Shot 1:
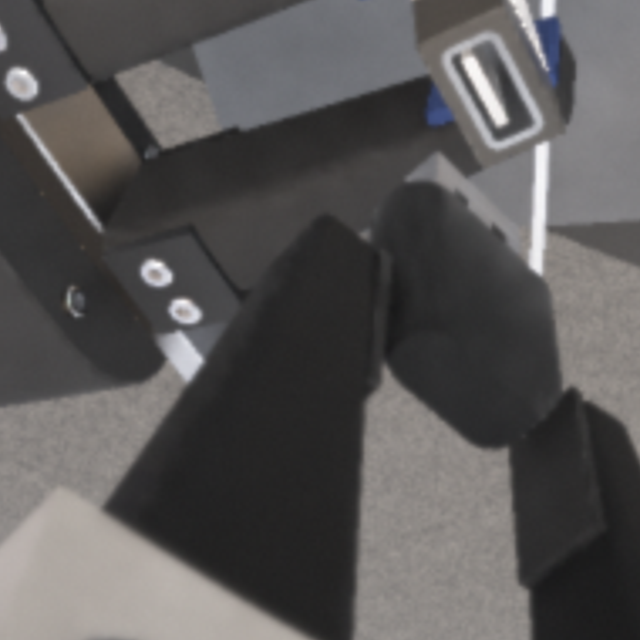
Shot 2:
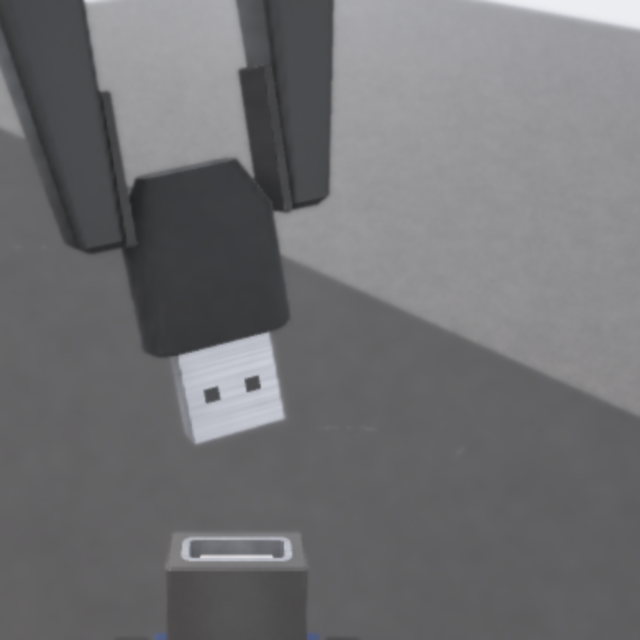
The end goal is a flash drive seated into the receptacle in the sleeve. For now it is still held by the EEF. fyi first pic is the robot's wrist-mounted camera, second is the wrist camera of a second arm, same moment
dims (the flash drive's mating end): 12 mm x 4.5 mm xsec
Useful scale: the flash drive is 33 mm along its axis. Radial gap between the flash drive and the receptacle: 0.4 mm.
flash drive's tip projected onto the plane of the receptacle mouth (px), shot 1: [449, 110]
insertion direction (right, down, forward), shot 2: [0.00, 0.98, 0.19]
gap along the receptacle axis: 19.0 mm

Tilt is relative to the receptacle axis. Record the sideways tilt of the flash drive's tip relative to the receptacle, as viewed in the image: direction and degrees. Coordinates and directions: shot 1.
Right, 3°

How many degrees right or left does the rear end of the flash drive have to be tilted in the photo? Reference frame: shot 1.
3° right.

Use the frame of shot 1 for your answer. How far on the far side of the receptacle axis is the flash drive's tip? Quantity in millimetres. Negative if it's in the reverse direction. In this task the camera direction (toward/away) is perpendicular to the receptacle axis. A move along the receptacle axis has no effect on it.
1.3

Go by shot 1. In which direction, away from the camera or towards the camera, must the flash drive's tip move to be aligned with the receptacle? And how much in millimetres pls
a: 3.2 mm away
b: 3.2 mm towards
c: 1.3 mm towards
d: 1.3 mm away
c
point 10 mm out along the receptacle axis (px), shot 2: [236, 478]
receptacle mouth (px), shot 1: [493, 92]

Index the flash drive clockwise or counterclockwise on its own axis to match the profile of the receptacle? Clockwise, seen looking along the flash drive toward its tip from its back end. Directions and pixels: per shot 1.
clockwise

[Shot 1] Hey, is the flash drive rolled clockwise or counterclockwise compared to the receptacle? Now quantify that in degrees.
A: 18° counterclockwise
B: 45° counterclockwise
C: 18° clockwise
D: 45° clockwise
A
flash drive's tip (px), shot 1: [462, 204]
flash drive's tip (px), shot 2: [235, 427]

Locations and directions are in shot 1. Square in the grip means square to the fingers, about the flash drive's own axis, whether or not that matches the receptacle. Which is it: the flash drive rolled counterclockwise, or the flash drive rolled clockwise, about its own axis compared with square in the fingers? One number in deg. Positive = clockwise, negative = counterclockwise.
6
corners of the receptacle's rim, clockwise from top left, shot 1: [448, 57], [491, 37], [536, 125], [495, 143]
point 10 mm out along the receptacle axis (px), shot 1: [503, 137]

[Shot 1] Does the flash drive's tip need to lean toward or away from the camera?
It needs to lean toward the camera.
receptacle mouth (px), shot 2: [236, 549]
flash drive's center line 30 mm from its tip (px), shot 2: [190, 193]
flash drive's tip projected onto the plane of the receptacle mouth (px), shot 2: [235, 568]

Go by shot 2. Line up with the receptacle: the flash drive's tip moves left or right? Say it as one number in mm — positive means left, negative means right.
-0.2
